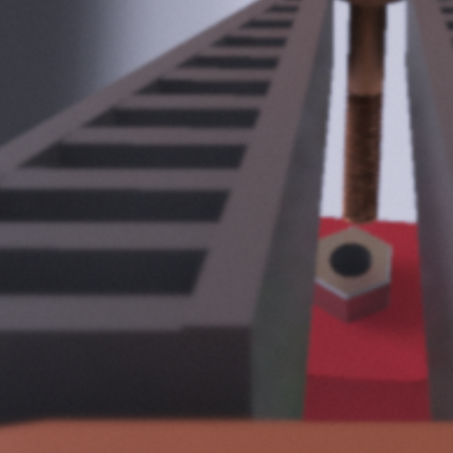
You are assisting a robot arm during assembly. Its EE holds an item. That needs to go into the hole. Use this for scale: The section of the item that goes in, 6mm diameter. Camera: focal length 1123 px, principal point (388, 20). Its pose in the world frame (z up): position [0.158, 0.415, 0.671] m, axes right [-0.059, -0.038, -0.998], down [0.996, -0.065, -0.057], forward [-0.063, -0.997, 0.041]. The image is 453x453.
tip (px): (360, 216)
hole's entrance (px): (351, 260)
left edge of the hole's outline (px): (329, 260)
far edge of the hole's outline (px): (350, 242)
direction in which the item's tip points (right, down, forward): [-0.04, 0.95, 0.32]
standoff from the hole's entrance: 10 mm
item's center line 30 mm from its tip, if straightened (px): (359, 74)
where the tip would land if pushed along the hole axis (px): (360, 254)

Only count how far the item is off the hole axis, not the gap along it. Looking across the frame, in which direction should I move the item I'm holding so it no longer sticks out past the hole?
To the left.

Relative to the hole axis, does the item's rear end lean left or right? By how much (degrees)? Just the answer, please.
right, 2.2°

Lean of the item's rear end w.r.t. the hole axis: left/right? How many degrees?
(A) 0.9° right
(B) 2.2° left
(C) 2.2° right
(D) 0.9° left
C

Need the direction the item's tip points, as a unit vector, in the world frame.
[0.93, -0.38, 0.00]

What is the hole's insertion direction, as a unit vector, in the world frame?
[0.72, -0.70, 0.00]

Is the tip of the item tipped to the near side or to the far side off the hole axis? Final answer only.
near side

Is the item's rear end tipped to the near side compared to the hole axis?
no
